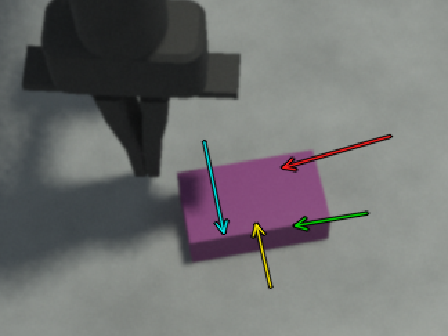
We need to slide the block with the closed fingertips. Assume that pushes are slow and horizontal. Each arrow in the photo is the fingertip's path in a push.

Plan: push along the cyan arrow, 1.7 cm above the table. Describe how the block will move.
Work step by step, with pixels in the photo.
The push goes from (204, 141) to (223, 232).
In the photo, it goes mostly down.
The center of mass is at (252, 206). Projected to the push's height, it's at (253, 201).
The push's line passes left of the center of mass.
Pushing down, left of the center of mass, turns it counterclockwise.
Answer: It slides, and turns counterclockwise by about 55° (seen from above).
